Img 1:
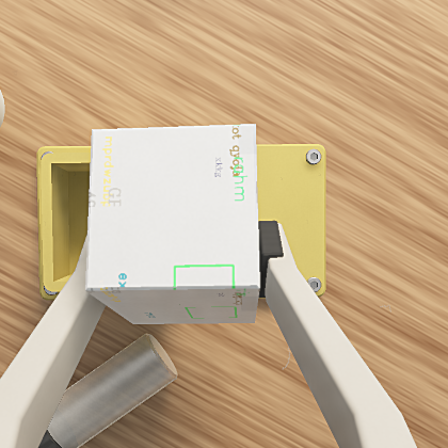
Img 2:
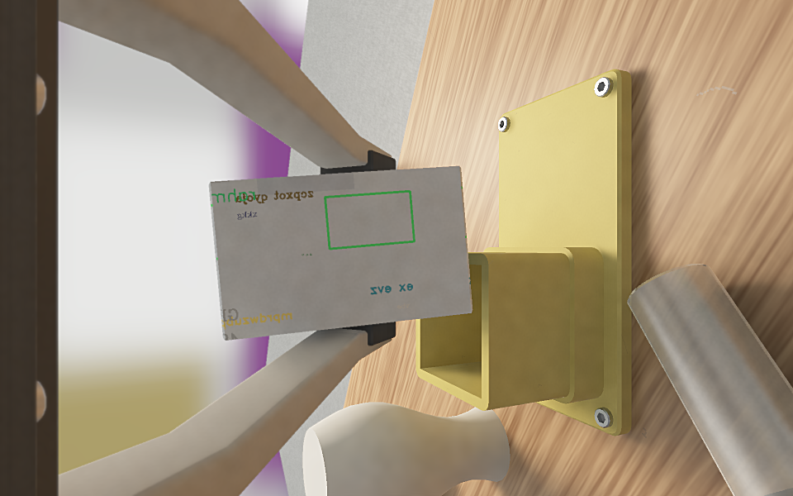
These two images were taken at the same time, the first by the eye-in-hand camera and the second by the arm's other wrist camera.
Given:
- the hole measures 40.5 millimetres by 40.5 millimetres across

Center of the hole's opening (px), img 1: (111, 222)
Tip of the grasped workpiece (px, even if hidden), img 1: (193, 264)
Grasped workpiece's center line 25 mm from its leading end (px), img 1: (187, 246)
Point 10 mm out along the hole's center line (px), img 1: (107, 221)
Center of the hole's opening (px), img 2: (447, 322)
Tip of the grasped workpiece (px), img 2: (448, 239)
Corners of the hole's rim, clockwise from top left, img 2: (419, 261), (481, 265), (481, 398), (419, 368)
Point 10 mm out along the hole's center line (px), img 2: (421, 324)
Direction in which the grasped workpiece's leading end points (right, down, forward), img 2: [0.98, -0.09, 0.15]
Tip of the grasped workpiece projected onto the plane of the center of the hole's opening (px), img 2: (470, 240)
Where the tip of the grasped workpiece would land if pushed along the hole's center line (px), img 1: (193, 263)
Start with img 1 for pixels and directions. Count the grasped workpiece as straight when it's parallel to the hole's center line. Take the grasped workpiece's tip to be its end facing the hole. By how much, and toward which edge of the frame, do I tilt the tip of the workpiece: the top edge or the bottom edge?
16° toward the top edge
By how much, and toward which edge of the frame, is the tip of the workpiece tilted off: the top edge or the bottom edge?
16° toward the bottom edge
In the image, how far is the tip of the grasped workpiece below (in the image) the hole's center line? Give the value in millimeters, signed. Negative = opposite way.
14.1
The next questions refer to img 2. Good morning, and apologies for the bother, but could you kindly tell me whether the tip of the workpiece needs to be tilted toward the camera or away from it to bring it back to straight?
Away
